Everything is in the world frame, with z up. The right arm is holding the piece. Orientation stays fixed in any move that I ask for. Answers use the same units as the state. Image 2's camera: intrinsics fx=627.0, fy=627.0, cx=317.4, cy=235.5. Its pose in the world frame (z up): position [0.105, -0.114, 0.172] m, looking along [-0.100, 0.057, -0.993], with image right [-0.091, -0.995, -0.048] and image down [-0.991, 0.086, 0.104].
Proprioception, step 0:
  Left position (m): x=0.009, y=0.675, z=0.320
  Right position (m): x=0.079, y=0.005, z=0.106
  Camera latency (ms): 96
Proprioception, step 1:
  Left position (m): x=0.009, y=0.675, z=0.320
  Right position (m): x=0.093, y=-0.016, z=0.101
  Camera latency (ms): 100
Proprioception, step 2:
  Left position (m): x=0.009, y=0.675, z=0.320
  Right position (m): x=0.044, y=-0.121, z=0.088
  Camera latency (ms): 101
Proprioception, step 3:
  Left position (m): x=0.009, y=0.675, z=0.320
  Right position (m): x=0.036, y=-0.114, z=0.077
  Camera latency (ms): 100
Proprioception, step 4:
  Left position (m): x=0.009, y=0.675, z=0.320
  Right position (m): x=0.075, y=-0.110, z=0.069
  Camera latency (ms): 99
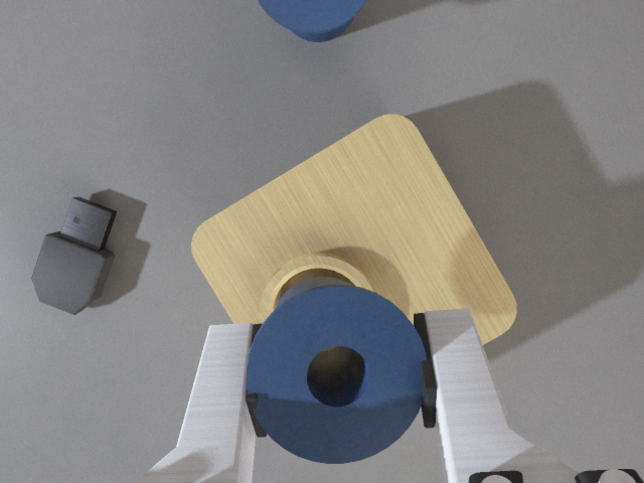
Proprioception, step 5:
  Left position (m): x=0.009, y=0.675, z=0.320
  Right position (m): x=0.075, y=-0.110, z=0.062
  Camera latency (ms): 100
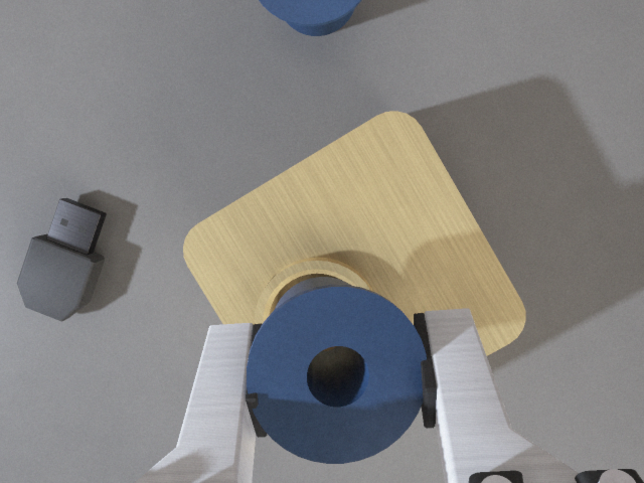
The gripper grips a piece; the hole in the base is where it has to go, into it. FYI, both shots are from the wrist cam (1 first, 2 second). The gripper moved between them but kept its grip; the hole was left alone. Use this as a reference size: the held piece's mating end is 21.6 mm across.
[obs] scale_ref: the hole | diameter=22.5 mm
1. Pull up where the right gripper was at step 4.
x=0.075, y=-0.110, z=0.069
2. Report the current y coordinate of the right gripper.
-0.110 m
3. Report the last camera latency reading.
100 ms
